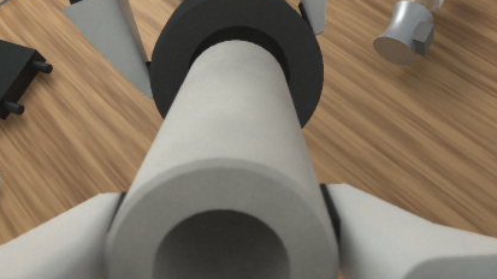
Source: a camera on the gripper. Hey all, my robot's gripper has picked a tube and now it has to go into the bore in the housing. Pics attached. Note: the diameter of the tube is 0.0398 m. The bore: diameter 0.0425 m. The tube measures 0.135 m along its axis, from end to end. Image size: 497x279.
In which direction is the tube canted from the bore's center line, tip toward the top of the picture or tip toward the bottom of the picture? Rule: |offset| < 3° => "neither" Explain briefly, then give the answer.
Tip at [236, 90]
50 mm back along its center line: [233, 126]
If it were straight, that would be at [241, 132]
The difference has a component of 5.7 px toward the top of the picture
At about 3.05 px/mm, that's 5.7 / 3.05 = 1.9 mm
Its tail end leans asin(1.9 / 50) = 2° that way, so its tip points toward the bottom of the picture
Final answer: neither
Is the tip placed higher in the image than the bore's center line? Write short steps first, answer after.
Tip at [236, 90], bore at [239, 76]
Gap along the axis ≈ 12.1 mm
Pushed straight in, it lands at [235, 82]
Its miss has a component of 5.9 px toward the bottom of the picture
Scale that way ≈ 2.33 px/mm
Offset = 5.9 / 2.33 = 2.5 mm
Final answer: No
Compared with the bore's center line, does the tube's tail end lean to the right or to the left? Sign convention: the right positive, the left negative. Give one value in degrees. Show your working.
Tip at [236, 90]
50 mm back along its center line: [233, 126]
If it were straight, that would be at [241, 132]
The difference has a component of 7.6 px to the left
At about 3.22 px/mm, that's 7.6 / 3.22 = 2.4 mm
Its tail end leans asin(2.4 / 50) = 3° that way, so its tip points to the right
Final answer: -3
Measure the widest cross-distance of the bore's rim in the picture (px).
102 px
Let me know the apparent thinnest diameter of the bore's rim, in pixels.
98 px
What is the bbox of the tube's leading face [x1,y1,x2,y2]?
[185, 40, 286, 138]
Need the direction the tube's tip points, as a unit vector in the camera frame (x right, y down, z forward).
[-0.04, -0.21, 0.98]
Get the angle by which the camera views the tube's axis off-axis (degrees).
13°
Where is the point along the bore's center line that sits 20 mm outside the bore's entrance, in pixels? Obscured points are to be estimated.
[241, 89]
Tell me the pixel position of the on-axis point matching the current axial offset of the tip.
[240, 83]
